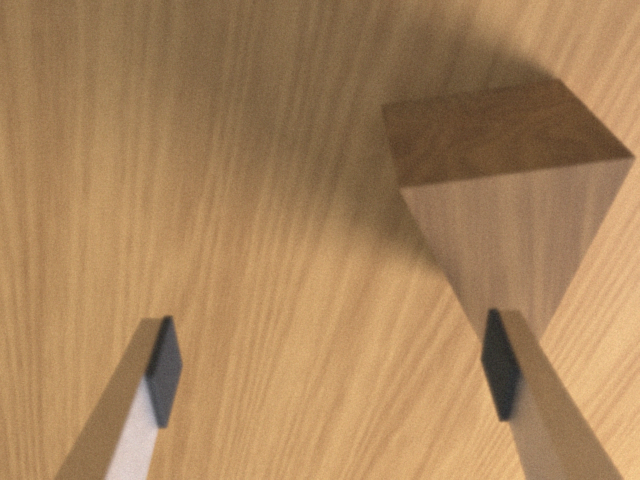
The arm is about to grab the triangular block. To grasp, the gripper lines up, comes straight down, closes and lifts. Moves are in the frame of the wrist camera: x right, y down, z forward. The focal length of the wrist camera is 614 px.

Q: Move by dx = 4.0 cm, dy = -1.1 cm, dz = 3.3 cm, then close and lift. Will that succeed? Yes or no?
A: Yes
